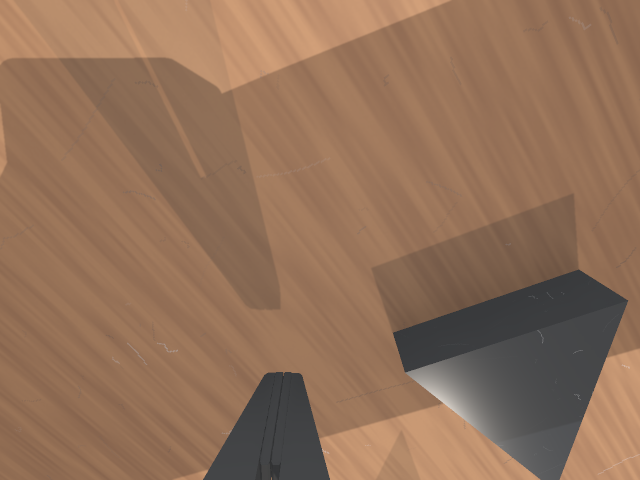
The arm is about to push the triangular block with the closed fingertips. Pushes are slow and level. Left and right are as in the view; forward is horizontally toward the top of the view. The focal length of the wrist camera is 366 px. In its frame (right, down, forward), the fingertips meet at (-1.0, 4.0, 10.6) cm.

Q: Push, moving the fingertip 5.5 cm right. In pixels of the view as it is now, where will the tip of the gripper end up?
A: (474, 381)

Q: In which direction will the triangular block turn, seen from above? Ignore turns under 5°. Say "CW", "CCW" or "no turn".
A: CW
